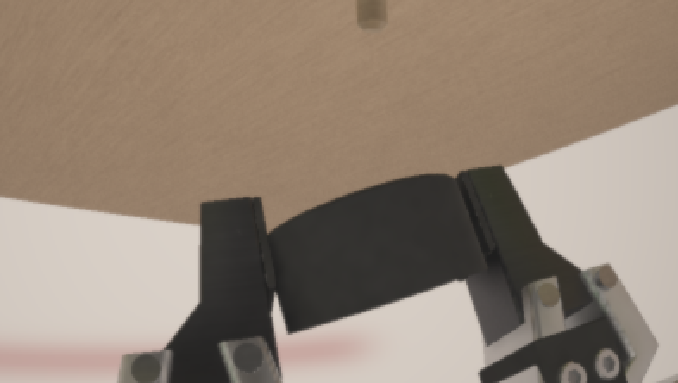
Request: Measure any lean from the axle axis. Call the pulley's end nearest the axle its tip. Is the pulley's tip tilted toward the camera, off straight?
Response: No.
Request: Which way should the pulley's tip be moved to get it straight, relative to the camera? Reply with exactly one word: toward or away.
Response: toward
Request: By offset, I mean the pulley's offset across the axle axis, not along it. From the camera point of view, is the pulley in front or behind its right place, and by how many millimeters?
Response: Behind, 11.4 mm
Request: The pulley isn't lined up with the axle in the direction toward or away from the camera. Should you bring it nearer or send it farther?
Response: Nearer
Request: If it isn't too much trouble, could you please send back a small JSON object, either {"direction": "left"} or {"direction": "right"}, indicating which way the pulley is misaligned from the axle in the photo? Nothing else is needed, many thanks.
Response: {"direction": "left"}
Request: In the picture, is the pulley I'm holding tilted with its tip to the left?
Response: Yes
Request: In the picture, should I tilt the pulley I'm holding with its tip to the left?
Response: No
